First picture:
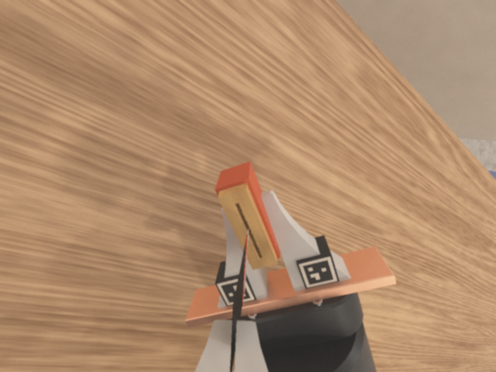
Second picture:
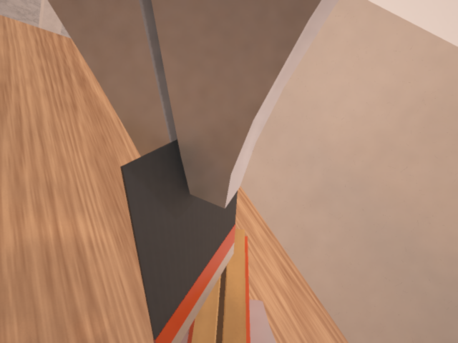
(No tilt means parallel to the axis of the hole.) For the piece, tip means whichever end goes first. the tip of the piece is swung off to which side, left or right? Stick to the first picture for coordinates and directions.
right
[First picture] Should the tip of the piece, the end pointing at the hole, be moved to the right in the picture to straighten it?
No
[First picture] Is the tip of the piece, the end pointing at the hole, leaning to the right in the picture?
Yes
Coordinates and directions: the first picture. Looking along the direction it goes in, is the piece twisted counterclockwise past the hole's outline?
No.
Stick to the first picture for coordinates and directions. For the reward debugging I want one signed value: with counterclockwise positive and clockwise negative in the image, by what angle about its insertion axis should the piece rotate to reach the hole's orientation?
23.0°
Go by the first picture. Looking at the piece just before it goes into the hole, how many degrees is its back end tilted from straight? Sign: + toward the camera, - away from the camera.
+6.7°
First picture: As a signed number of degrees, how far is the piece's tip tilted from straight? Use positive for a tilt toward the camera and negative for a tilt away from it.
-6.7°
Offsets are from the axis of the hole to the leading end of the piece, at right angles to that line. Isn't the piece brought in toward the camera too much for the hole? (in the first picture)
No
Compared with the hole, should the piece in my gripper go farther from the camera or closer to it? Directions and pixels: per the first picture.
It should go closer to the camera.
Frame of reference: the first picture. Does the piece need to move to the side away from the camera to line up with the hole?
No
